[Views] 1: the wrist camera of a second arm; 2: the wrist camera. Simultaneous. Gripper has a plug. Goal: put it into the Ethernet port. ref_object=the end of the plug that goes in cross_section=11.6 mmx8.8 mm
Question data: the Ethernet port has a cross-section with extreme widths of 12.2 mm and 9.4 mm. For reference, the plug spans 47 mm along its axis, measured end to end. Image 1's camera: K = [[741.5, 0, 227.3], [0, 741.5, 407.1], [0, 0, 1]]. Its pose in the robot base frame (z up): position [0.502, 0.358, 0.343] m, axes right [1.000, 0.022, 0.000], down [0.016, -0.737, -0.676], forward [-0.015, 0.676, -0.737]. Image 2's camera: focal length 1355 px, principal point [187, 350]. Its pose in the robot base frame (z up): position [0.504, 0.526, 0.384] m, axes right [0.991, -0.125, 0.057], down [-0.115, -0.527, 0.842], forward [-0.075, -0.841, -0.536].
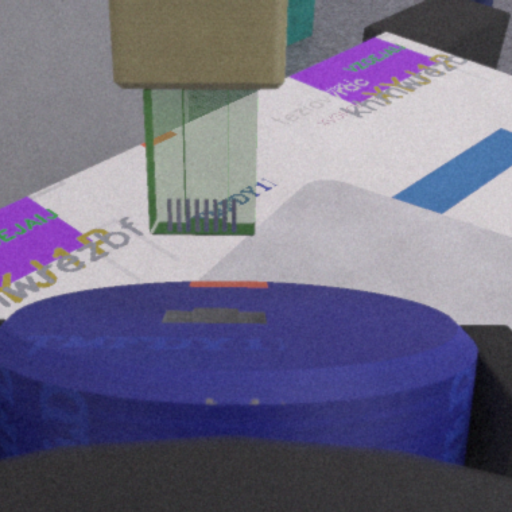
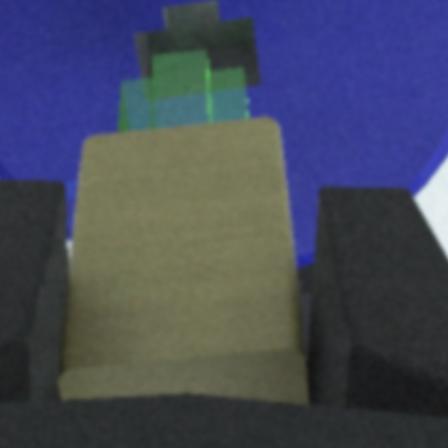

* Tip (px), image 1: [204, 228]
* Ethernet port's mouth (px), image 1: [215, 317]
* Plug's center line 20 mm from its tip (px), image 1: [201, 31]
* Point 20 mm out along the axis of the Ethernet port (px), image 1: [216, 138]
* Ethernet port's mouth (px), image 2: [198, 59]
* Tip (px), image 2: [186, 104]
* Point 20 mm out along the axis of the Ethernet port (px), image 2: [197, 124]
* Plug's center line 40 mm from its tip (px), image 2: [188, 361]
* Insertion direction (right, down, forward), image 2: [0.01, -0.48, 0.88]
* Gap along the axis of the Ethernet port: 10.4 mm
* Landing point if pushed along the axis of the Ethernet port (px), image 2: [187, 72]
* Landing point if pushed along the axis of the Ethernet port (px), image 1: [204, 318]

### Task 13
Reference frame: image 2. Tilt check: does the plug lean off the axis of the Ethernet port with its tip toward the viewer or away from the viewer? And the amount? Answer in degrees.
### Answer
Toward, 9°

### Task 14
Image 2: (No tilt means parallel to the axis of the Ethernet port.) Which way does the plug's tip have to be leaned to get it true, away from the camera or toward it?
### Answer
Away

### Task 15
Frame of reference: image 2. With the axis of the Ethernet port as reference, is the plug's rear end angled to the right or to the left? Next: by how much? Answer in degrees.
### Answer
Right, 1°

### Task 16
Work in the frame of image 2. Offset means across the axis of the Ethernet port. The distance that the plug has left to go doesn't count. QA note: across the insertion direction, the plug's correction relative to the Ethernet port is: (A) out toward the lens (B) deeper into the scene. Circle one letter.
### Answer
A

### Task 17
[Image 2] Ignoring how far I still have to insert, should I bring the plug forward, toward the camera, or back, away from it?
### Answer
I should bring it forward.

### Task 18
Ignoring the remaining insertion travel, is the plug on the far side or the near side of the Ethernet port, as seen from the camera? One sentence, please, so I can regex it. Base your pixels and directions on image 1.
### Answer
It is on the near side.

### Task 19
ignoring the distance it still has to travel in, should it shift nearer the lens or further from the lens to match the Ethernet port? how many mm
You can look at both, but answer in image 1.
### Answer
further from the lens, 1.1 mm
